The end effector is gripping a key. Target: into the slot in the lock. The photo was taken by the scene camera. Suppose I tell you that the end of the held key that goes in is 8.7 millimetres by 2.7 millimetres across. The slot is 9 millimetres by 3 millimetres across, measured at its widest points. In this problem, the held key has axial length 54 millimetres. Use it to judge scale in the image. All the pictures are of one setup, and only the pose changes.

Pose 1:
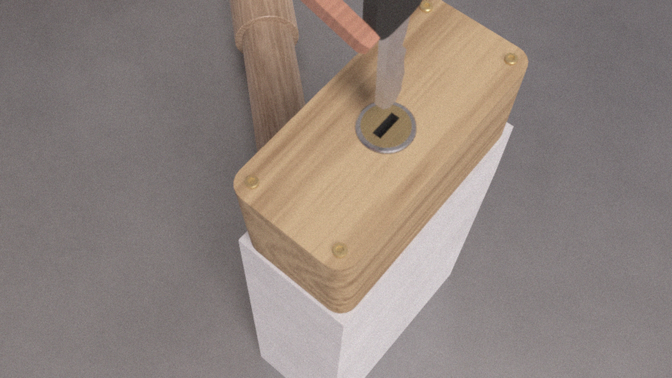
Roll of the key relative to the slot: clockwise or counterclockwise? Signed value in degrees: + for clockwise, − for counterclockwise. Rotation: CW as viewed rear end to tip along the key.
0.0

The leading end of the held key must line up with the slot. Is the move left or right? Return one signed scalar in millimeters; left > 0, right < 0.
0.0

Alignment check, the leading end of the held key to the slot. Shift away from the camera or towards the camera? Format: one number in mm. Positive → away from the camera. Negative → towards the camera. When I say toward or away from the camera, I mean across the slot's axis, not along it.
0.0

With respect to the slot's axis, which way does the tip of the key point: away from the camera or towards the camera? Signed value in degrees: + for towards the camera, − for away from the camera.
0.0
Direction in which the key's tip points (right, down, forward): [0.02, 0.44, 0.90]

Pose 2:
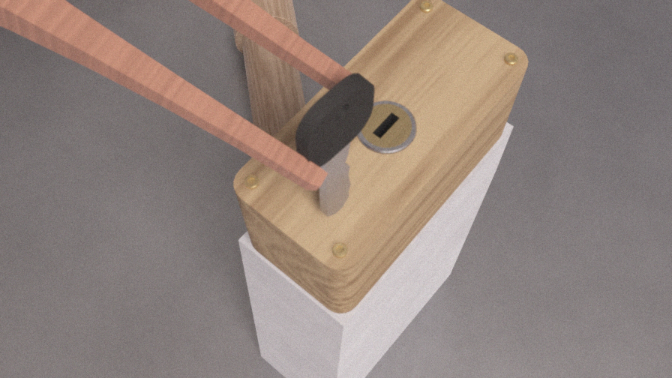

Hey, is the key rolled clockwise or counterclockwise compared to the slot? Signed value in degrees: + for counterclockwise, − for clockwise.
-4.2

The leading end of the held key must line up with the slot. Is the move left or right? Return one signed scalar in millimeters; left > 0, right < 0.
-13.2

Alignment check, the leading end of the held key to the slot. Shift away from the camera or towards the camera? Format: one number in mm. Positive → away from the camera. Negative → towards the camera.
26.6

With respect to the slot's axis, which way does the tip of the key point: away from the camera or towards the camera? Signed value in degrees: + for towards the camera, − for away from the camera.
-0.4
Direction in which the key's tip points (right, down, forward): [0.00, 0.44, 0.90]

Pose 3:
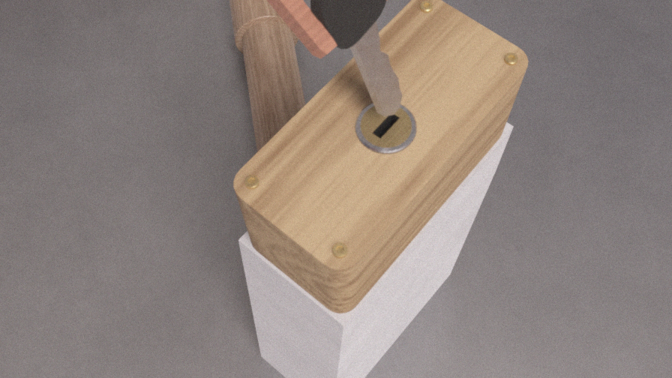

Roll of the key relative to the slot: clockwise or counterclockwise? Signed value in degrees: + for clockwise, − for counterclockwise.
0.0

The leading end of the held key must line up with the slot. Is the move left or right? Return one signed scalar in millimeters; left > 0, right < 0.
1.5

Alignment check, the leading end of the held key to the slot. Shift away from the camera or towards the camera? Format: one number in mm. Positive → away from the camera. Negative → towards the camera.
-1.8

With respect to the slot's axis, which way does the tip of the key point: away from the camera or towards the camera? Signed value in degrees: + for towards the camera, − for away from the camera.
1.7
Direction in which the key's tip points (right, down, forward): [0.29, 0.48, 0.83]

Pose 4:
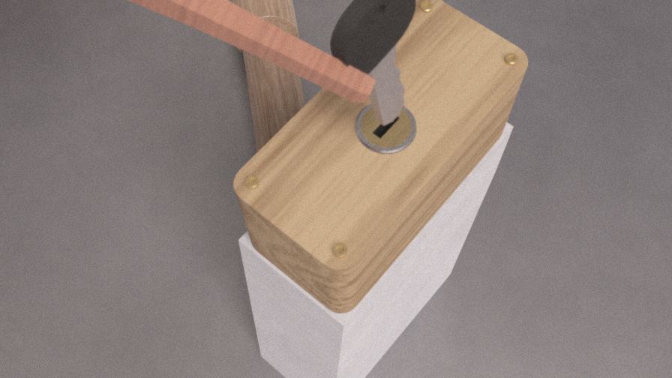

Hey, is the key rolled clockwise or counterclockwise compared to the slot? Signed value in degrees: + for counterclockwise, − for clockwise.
-2.3

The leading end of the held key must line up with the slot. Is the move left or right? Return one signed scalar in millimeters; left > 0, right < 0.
1.3

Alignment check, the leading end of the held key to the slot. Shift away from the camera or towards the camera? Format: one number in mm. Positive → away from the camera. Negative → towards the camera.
10.1

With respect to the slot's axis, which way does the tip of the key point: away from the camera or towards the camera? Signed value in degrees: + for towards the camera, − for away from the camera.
-10.1
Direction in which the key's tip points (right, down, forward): [0.15, 0.29, 0.94]

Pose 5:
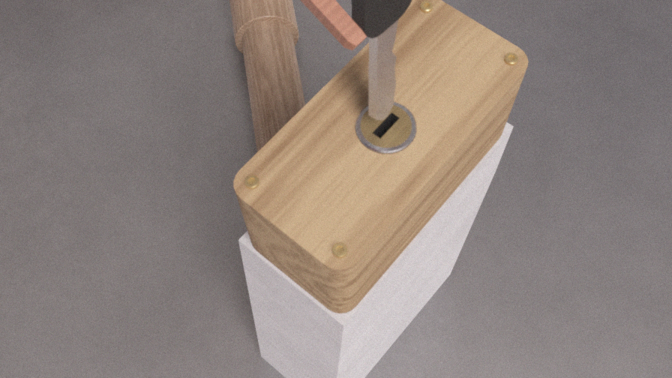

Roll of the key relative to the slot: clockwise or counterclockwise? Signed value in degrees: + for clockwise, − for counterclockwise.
0.2

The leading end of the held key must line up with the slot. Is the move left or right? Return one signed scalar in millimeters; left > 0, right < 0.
-1.4

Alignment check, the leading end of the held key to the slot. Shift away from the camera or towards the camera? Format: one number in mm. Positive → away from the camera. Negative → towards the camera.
-1.0

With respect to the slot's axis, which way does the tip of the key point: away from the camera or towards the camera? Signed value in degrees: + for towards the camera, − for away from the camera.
8.7
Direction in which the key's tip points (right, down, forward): [0.03, 0.58, 0.82]

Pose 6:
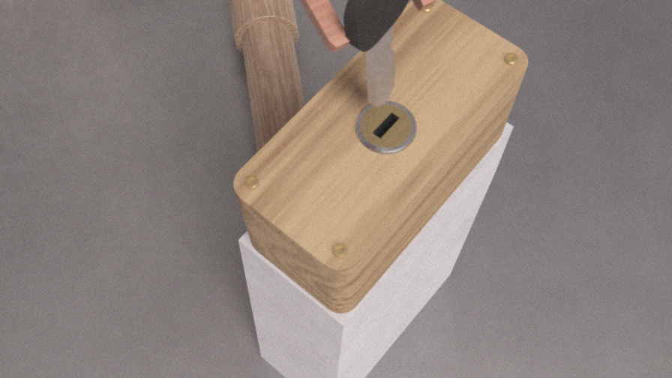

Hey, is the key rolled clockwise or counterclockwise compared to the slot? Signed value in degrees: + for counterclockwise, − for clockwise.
1.5

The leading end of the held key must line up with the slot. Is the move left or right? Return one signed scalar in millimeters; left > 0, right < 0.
-1.7

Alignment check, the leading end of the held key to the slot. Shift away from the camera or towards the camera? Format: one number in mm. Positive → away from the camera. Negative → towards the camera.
-1.9

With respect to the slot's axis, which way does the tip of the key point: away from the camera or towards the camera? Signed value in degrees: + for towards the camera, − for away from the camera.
-5.7
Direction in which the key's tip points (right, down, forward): [0.07, 0.36, 0.93]
